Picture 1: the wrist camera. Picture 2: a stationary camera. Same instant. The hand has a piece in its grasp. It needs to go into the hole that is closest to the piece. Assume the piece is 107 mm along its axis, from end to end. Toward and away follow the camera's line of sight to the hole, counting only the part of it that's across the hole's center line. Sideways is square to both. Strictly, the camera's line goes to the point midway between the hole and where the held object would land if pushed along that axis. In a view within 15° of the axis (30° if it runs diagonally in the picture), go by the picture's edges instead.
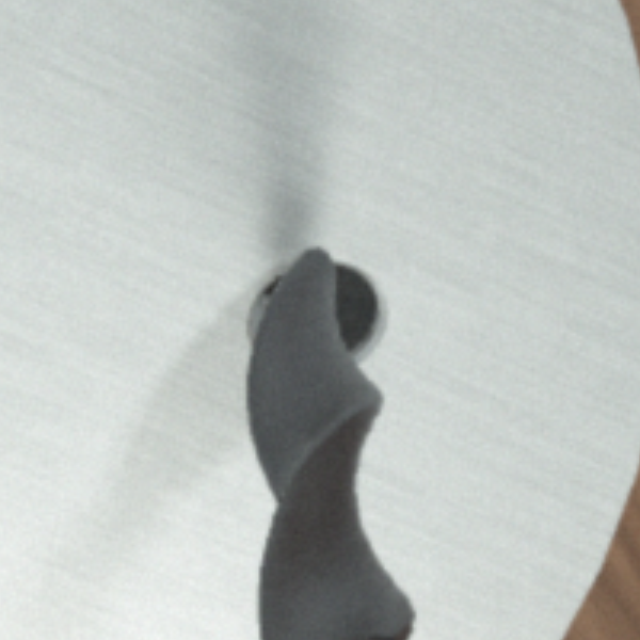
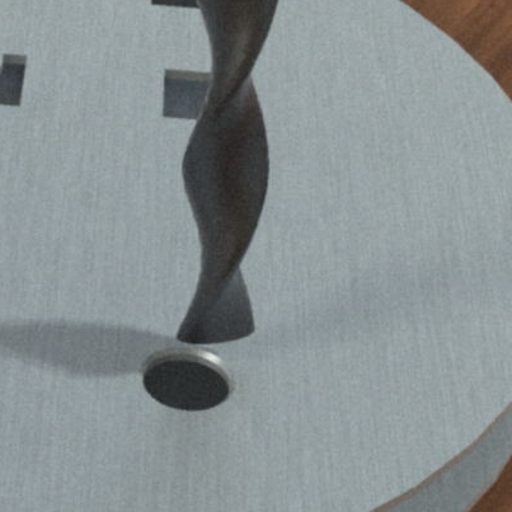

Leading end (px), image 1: (305, 301)
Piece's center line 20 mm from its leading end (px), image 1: (316, 412)

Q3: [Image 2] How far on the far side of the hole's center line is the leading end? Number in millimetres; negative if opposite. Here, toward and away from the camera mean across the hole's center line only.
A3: +5

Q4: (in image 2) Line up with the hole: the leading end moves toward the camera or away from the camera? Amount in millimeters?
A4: Toward, 5 mm
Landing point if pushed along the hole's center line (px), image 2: (212, 359)

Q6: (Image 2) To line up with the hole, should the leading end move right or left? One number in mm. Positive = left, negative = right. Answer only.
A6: +3

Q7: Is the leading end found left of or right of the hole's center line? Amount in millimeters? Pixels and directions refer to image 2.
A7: Right, 3 mm

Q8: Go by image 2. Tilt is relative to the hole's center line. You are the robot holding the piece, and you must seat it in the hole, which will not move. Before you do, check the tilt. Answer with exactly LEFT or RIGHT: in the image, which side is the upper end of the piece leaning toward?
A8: LEFT

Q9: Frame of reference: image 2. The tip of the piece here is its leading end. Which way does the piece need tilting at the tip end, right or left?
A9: Left
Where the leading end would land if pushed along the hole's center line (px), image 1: (296, 274)
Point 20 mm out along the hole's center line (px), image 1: (354, 431)
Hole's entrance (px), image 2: (186, 378)

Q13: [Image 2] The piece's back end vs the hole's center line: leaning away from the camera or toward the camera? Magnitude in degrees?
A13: Away, 6.2°

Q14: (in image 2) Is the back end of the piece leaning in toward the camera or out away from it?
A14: away
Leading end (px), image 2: (215, 332)
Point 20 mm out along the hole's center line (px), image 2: (199, 271)
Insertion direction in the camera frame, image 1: [-0.01, -0.53, 0.85]
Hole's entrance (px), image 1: (317, 321)
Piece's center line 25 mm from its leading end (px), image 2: (224, 186)
